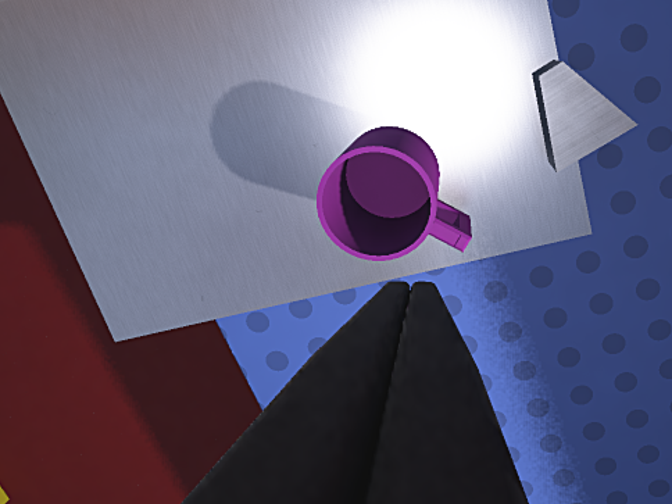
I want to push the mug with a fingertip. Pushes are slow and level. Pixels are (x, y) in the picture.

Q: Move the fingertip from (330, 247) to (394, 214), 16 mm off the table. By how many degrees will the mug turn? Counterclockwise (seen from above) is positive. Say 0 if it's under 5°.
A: 25
